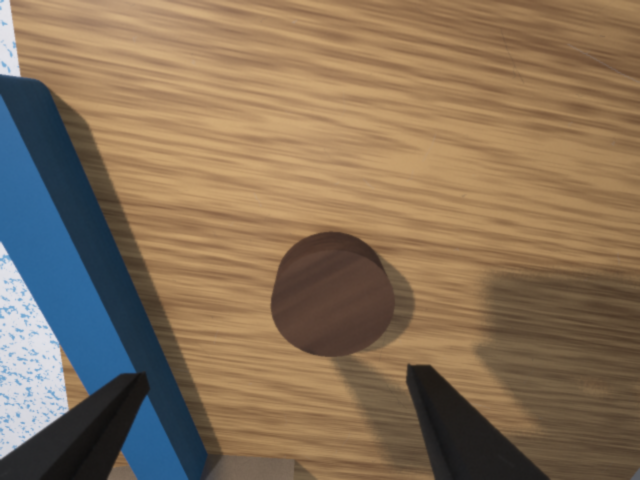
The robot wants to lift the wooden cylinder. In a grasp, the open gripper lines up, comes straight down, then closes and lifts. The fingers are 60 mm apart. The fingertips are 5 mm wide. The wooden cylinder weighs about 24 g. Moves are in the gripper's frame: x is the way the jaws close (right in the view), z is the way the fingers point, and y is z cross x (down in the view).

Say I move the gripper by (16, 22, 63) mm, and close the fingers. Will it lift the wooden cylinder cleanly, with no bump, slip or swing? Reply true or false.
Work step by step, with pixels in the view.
Open fingertips: (265, 309) and (400, 305)
Their height above the table: 10 mm
Way in: clear.
The fingers overlap it by 11 mm from their tips.
Width at the pads: 48 mm
Once gripped, the pads press on it about 5° from head-on.
Weight: about 24 g
Center of mass: (331, 294), 7 mm horizontally from the middle of where it's gripped
The pads can hold that.
Answer: true

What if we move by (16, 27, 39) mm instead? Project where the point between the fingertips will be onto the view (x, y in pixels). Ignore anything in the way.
(337, 351)

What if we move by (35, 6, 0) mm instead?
(426, 392)
